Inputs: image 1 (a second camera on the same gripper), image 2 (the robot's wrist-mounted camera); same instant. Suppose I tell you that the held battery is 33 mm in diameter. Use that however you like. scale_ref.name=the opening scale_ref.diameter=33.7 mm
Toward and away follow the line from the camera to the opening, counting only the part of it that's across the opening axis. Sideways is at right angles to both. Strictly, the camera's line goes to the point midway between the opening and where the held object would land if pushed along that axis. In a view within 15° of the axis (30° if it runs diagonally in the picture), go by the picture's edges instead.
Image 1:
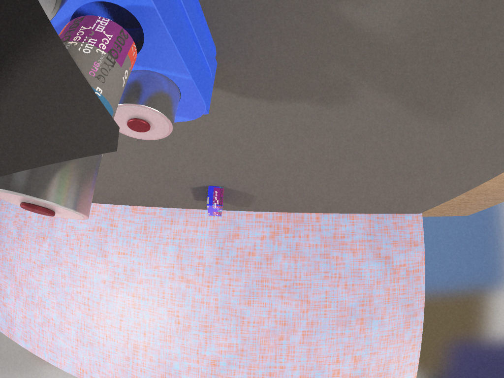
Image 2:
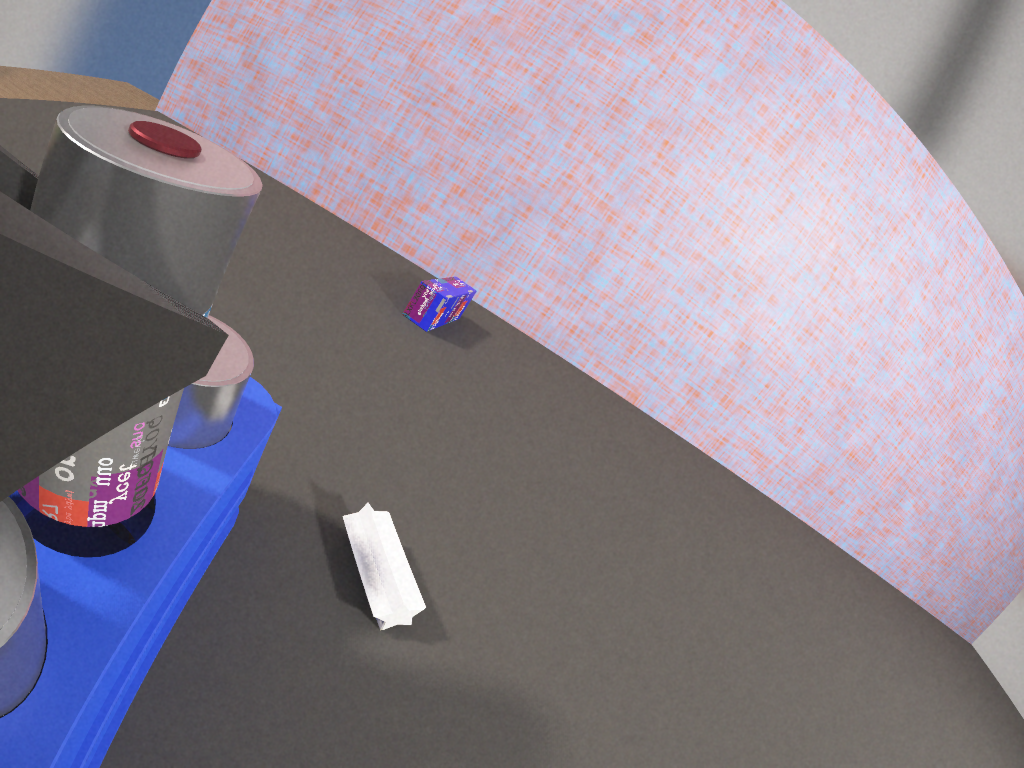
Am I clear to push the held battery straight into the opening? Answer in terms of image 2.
Yes. It's lined up and straight, so slide it straight in.
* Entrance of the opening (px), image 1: x=105, y=34
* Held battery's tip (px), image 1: x=97, y=48
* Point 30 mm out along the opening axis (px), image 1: x=75, y=93
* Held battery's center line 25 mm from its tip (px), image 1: x=71, y=100
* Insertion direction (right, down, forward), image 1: [0.05, -0.95, 0.30]
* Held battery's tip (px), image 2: x=83, y=459
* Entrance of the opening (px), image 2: x=81, y=488
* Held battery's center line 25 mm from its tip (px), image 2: x=99, y=352
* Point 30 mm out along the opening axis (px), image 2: x=97, y=368
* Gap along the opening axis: 8.2 mm
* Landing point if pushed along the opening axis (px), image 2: x=80, y=487
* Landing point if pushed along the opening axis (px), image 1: x=105, y=34
